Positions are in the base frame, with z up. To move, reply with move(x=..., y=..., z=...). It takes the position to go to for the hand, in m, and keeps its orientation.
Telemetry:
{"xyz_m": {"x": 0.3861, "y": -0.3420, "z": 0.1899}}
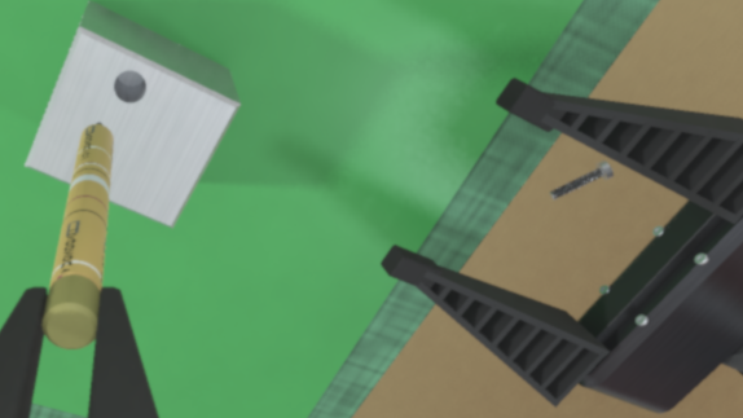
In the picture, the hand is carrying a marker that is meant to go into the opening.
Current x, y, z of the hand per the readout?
{"x": 0.3861, "y": -0.3420, "z": 0.1899}
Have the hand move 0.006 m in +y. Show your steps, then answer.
Now at {"x": 0.3861, "y": -0.3420, "z": 0.1899}
Move by {"x": 0.0000, "y": 0.0060, "z": 0.0000}
x: 0.3861 + 0.0000 = 0.3861
y: -0.3420 + 0.0060 = -0.3360
z: 0.1899 + 0.0000 = 0.1899
Answer: move(x=0.3861, y=-0.3360, z=0.1899)
